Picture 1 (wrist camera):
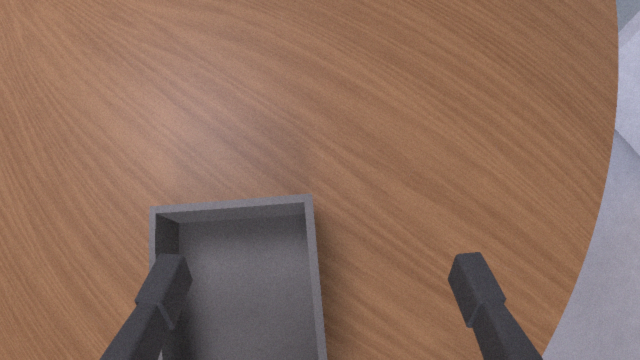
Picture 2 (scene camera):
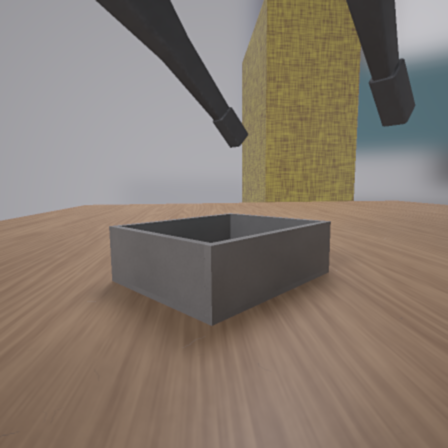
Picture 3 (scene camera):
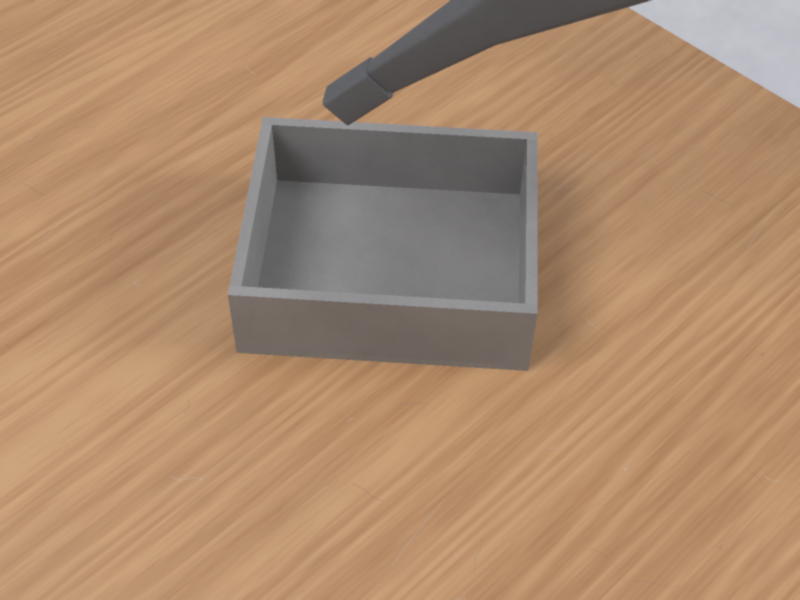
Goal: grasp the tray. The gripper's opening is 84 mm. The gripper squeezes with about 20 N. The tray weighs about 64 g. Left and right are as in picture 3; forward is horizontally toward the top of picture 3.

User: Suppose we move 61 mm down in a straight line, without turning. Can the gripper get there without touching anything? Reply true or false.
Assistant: true
